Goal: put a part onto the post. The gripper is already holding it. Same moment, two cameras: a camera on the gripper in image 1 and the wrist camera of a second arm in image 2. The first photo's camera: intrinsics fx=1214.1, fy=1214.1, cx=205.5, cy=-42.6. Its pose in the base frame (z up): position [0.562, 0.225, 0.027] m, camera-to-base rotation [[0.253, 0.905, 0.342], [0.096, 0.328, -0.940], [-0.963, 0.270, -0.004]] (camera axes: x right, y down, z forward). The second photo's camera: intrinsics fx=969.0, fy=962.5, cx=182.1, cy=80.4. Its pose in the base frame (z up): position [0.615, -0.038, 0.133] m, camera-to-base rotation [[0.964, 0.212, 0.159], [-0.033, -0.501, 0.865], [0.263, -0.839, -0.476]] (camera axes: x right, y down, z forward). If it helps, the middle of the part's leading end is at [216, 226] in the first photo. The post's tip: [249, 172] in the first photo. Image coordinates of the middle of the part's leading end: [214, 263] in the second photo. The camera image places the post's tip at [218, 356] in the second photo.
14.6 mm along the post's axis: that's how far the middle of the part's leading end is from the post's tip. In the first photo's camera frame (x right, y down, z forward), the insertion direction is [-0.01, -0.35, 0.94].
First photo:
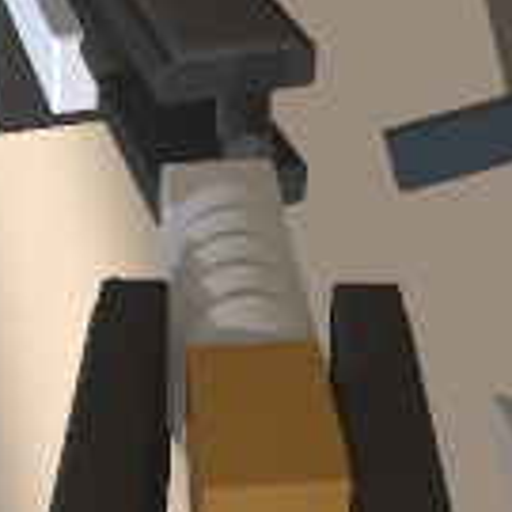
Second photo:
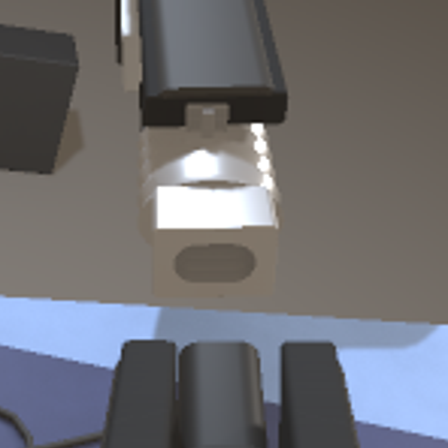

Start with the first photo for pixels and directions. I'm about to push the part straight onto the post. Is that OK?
No. Swing the part's tail end 4 degrees to the left, pivoting on its leading end. Shift the part 5.2 mm to the right and 0.6 mm further from the camera. Then push it straight on.

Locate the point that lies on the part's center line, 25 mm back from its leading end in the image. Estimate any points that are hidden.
[237, 341]

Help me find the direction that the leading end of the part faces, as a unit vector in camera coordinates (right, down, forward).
[-0.09, -0.33, 0.94]

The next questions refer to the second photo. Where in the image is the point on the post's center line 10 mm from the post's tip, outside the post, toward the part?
[216, 307]

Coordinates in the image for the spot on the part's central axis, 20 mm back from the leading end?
[207, 189]

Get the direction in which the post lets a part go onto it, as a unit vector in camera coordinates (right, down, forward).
[0.01, 0.57, -0.82]

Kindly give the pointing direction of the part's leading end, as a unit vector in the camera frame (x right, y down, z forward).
[0.04, 0.51, -0.86]

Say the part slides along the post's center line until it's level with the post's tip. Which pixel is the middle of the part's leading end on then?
[218, 334]

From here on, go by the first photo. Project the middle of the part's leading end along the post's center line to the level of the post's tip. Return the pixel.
[214, 171]

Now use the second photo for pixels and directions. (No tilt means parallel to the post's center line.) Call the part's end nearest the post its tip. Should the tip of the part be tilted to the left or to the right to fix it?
The tip should be tilted to the left.

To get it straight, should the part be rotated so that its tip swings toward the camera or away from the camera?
Away from the camera

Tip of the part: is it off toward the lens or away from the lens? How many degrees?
Toward the lens, 4°
